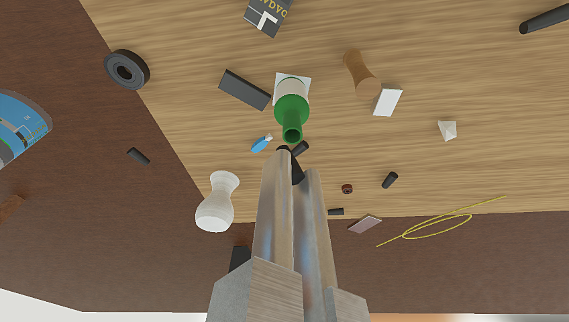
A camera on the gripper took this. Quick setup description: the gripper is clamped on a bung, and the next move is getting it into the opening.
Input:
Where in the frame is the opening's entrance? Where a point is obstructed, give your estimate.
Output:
(292,136)

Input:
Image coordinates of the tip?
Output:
(282,149)

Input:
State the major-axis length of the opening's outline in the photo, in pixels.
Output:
17 px

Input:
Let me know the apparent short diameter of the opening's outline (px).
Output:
14 px

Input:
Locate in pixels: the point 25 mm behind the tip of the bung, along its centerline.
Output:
(294,176)

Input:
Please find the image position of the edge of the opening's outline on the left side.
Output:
(284,136)

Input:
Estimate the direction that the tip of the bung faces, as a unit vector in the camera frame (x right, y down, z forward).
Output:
[-0.33, -0.72, 0.61]

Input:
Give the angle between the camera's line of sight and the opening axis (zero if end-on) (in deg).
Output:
33°

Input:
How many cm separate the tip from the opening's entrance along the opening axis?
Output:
1.61 cm

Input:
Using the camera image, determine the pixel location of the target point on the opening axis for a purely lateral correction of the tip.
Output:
(292,148)

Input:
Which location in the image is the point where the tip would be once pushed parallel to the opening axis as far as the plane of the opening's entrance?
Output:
(282,137)

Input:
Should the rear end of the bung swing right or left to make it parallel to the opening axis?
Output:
left

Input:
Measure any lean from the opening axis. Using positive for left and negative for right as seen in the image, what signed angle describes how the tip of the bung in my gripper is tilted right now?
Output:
20°

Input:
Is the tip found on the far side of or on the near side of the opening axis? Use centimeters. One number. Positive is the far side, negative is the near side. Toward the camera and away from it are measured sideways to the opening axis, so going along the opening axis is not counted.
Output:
0.11

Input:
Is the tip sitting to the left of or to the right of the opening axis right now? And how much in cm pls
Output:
left, 0.76 cm

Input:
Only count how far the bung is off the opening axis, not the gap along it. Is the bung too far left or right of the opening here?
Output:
left

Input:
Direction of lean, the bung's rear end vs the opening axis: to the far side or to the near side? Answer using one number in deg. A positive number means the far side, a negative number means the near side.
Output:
10
